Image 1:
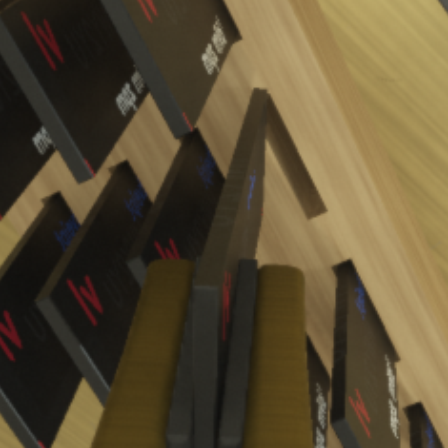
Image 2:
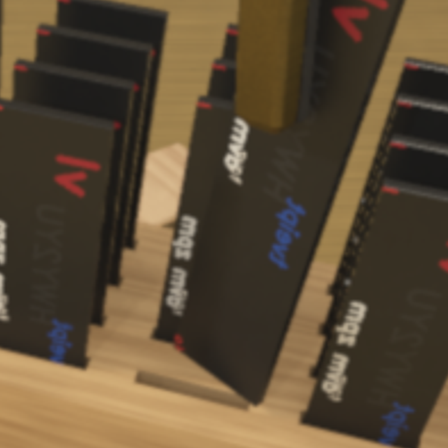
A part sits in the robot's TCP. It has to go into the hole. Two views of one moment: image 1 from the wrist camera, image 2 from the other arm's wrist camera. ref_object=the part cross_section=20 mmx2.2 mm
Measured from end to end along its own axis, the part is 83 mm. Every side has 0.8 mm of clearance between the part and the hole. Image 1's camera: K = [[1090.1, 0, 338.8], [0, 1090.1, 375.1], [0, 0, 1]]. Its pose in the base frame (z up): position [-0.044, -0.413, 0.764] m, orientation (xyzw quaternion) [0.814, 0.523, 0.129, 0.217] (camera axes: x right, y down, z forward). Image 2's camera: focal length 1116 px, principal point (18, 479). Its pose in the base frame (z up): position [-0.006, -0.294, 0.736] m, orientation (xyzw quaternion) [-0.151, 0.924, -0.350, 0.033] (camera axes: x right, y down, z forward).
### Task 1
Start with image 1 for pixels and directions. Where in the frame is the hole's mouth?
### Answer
(289, 158)

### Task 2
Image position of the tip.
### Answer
(258, 151)

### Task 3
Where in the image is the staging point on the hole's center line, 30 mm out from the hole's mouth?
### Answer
(276, 227)

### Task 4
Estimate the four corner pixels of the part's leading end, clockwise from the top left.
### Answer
(253, 87), (267, 88), (263, 212), (249, 211)

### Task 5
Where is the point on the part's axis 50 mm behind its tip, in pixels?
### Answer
(233, 261)

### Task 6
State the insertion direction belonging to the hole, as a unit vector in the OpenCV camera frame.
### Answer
[0.02, -0.49, 0.87]

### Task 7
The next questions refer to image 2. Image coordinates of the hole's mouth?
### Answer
(192, 390)

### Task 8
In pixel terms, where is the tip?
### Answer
(217, 374)

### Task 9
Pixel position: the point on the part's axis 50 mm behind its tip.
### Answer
(285, 143)

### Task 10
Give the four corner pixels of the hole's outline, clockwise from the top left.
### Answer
(138, 369), (251, 397), (248, 411), (133, 382)

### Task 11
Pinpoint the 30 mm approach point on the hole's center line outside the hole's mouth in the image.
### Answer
(222, 259)

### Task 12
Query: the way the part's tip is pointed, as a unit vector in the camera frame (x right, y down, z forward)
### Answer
[-0.07, 0.62, 0.78]

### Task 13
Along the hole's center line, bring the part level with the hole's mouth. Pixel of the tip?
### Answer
(215, 382)

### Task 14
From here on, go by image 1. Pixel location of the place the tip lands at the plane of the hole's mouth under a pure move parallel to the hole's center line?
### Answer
(259, 147)

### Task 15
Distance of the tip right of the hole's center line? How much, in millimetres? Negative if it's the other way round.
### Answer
-5.0

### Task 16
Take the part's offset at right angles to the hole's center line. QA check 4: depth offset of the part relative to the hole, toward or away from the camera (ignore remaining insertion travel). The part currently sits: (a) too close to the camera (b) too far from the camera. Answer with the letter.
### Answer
a

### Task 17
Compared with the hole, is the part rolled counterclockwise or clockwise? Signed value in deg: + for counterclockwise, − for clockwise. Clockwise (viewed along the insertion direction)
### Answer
-29

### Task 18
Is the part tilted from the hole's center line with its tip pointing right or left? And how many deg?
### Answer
Left, 1°

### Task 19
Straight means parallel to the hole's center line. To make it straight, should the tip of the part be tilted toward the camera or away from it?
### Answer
The tip should be tilted 3° toward the camera.

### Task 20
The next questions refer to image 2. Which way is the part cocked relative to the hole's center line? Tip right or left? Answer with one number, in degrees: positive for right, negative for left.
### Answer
-2

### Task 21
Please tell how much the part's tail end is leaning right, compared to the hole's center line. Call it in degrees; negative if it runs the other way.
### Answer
2

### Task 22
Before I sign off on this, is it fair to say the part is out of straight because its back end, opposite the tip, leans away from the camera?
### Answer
No

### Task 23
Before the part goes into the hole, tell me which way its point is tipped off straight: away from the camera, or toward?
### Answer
Away
